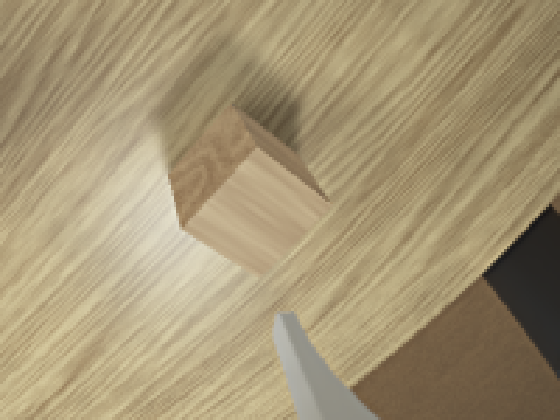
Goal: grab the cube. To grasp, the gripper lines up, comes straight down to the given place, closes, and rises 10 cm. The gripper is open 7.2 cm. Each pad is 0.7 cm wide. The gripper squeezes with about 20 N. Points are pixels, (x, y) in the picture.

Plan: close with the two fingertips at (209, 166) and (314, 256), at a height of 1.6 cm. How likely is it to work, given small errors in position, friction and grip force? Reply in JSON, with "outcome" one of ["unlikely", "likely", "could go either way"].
{"outcome": "unlikely"}
